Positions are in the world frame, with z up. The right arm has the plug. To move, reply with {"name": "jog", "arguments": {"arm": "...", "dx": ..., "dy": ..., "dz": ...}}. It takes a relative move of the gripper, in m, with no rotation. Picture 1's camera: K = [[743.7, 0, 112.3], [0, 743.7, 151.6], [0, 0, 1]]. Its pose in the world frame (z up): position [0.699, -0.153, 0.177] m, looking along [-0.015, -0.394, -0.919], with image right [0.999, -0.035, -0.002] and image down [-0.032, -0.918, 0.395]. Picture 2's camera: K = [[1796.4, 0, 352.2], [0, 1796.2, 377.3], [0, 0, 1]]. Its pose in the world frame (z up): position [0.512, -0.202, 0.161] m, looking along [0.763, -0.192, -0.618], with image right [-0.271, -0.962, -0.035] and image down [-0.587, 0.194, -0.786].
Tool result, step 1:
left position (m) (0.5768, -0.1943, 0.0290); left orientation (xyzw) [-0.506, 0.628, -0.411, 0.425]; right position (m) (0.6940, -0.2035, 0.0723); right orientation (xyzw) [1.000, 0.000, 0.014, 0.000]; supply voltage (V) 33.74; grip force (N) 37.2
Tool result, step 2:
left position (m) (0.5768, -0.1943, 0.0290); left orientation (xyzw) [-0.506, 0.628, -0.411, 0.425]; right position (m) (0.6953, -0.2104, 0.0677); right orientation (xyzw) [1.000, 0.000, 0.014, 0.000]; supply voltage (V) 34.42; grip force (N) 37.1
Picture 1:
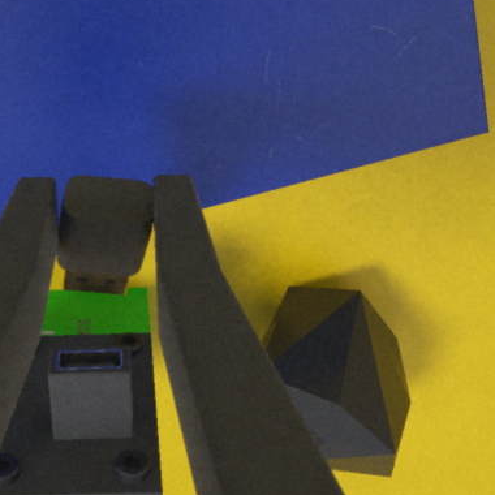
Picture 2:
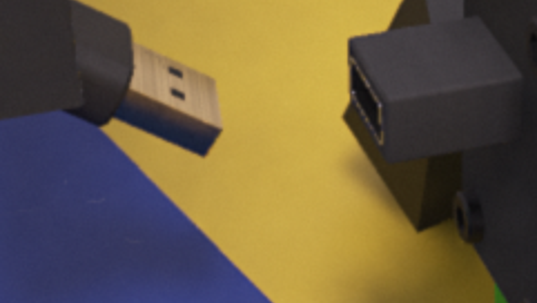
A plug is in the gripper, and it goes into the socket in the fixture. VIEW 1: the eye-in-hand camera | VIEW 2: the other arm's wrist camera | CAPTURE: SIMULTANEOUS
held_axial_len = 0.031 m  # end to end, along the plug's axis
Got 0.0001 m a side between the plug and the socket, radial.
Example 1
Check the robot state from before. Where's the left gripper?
(0.5768, -0.1943, 0.0290)
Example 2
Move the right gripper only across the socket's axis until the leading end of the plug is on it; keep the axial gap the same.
{"name": "jog", "arguments": {"arm": "right", "dx": -0.0017, "dy": 0.0000, "dz": 0.0000}}
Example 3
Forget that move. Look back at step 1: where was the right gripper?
(0.6940, -0.2035, 0.0723)
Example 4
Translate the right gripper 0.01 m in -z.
{"name": "jog", "arguments": {"arm": "right", "dx": 0.0000, "dy": 0.0000, "dz": -0.0100}}
